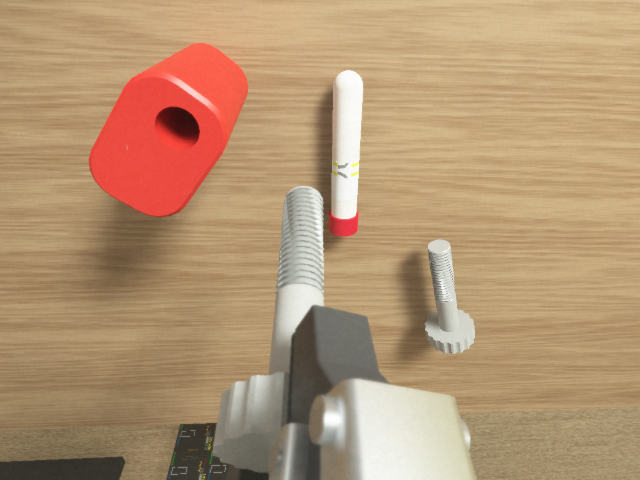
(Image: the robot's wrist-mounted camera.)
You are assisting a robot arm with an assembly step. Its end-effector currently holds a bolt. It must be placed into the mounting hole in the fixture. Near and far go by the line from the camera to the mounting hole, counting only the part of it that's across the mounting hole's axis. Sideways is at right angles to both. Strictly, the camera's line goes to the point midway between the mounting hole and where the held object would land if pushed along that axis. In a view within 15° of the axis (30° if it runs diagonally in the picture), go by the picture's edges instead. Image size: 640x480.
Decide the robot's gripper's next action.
Swing the bolt's rear end 14° towards the camera, pivoting on its tip. Shift the bolt 40.5 mm left and 6.5 mm towards the camera. Then guide it straight in.
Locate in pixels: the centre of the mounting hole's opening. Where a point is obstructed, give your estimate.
(177, 128)
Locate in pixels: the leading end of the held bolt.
(303, 200)
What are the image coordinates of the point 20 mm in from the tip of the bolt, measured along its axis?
(301, 249)
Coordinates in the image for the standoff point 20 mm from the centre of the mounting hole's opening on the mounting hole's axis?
(157, 153)
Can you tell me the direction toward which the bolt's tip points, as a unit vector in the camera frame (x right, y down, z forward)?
[0.00, -0.73, 0.68]
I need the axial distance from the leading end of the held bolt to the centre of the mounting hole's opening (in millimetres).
7.5
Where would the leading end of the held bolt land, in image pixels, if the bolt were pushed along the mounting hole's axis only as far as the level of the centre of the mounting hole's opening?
(303, 189)
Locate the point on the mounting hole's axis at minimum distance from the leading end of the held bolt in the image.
(170, 137)
